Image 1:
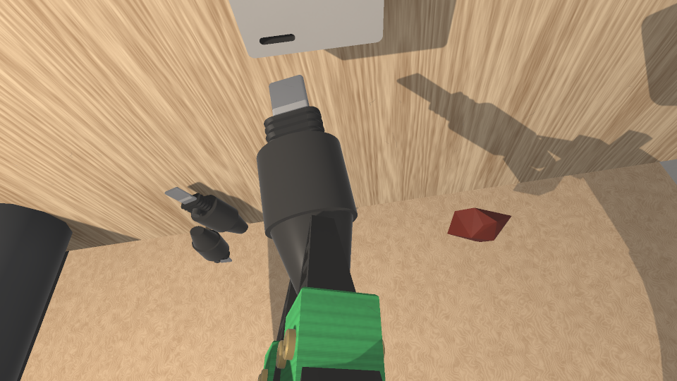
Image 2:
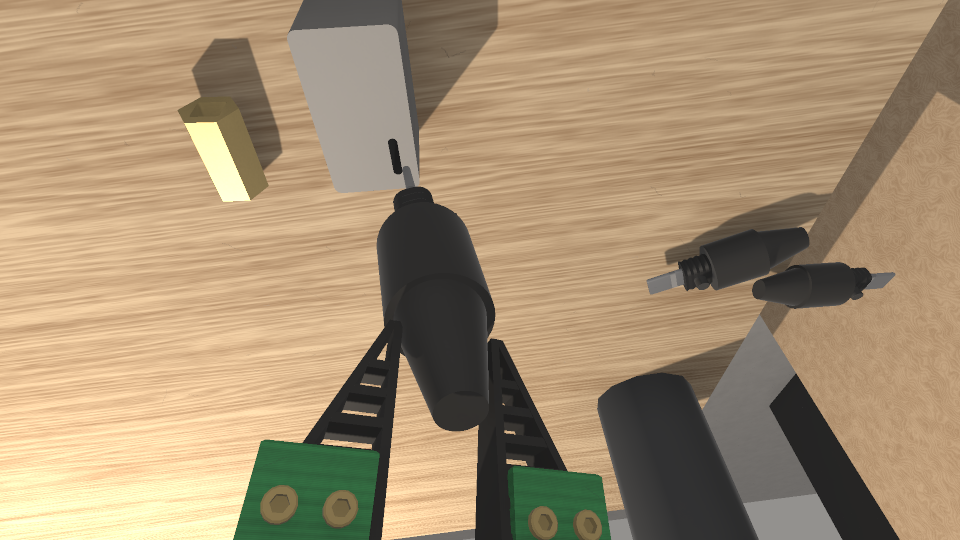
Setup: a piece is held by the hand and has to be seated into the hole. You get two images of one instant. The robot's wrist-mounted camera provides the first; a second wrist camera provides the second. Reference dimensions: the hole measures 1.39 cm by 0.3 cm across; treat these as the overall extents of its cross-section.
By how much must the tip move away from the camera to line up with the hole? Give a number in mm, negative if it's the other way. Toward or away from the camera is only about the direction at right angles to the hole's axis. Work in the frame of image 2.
3.0

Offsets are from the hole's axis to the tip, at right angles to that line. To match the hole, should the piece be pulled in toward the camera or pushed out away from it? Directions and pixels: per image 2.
Pushed out

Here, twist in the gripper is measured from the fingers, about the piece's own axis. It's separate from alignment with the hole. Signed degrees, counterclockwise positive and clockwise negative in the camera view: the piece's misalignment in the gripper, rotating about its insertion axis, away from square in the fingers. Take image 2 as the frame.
29°

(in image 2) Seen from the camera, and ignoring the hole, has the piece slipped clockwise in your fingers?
No

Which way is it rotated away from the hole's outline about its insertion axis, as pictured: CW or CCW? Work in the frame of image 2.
CCW

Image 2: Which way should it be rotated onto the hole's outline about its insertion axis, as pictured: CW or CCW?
CW

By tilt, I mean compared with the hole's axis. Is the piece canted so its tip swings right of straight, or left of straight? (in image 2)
Left

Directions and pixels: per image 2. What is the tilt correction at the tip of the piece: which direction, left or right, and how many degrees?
Right, 6°

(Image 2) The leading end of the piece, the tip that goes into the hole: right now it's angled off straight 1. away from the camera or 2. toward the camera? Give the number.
1

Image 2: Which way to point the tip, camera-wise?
Toward the camera.

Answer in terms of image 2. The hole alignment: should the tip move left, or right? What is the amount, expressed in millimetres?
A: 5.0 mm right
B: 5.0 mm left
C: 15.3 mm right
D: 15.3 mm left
B
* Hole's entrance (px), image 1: (277, 39)
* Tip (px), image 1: (285, 81)
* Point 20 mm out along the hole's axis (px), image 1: (276, 73)
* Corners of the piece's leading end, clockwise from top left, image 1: (268, 83), (300, 74), (302, 78), (271, 87)
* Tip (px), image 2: (410, 184)
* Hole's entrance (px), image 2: (395, 157)
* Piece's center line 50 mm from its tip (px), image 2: (435, 298)
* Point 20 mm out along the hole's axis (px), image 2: (393, 195)
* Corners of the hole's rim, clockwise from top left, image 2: (387, 139), (396, 138), (402, 173), (394, 174)
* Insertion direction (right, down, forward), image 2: [-0.10, -0.74, 0.67]
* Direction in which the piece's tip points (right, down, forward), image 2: [-0.22, -0.64, 0.73]
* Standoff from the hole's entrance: 18.0 mm
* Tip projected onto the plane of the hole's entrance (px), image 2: (410, 150)
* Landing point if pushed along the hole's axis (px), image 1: (285, 51)
